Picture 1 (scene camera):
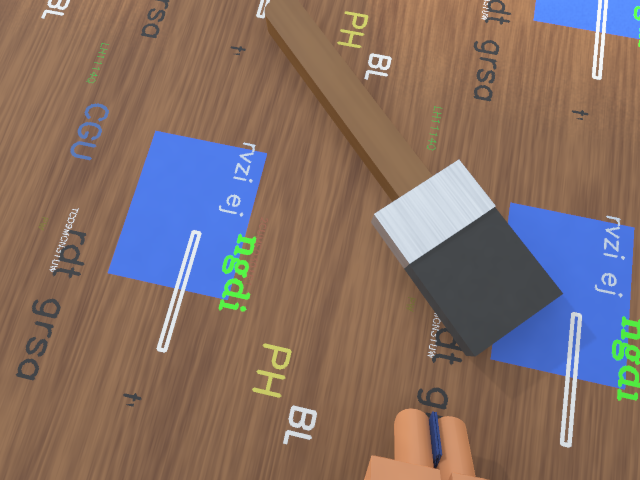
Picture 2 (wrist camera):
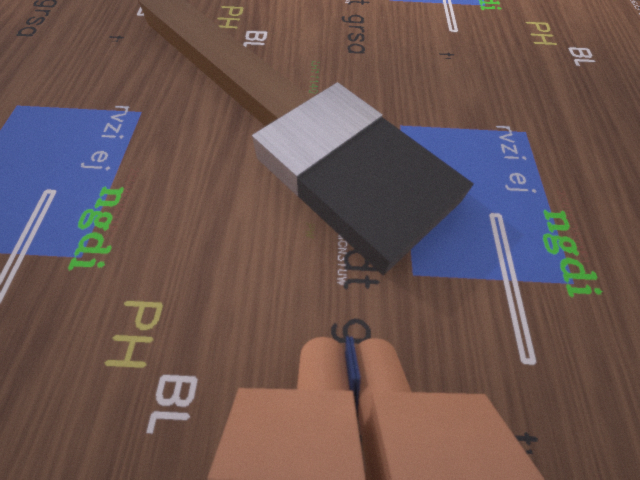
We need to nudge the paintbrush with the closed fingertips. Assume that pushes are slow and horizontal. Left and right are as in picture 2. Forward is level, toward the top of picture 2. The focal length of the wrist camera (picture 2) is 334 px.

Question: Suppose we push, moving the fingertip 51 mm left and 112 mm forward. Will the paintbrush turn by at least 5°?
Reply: No.

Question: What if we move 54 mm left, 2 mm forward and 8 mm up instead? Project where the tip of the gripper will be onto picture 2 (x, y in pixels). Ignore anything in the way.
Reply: (147, 349)

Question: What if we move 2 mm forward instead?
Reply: (347, 353)
